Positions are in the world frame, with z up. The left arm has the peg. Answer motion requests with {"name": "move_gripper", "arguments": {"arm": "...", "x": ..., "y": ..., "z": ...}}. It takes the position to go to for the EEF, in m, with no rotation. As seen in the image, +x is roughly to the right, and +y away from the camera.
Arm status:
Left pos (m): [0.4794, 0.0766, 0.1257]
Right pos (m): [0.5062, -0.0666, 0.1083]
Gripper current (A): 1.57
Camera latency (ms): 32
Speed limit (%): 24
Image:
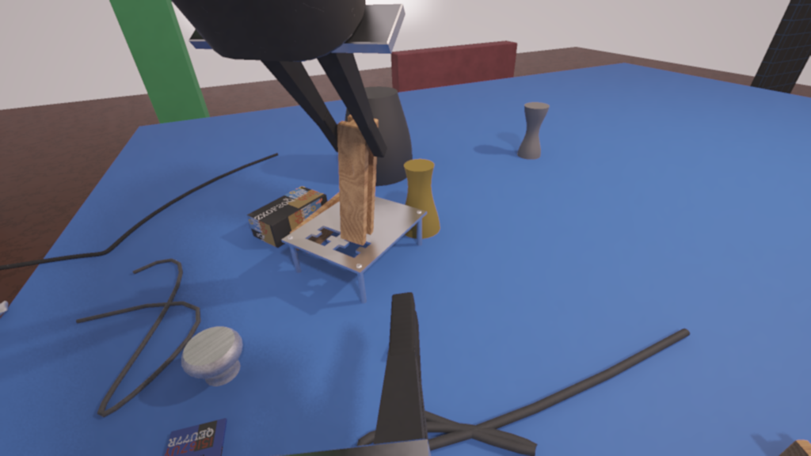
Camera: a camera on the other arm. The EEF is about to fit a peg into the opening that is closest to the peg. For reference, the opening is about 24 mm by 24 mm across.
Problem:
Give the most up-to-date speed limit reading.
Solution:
24%
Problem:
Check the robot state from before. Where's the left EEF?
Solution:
[0.4794, 0.0766, 0.1257]
